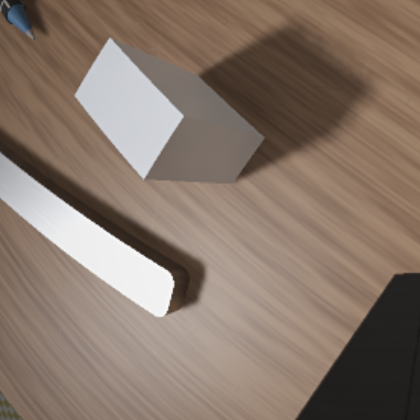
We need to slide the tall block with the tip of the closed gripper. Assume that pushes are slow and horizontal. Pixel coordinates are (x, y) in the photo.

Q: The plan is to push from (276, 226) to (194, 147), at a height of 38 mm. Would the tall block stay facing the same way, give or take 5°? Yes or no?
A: Yes
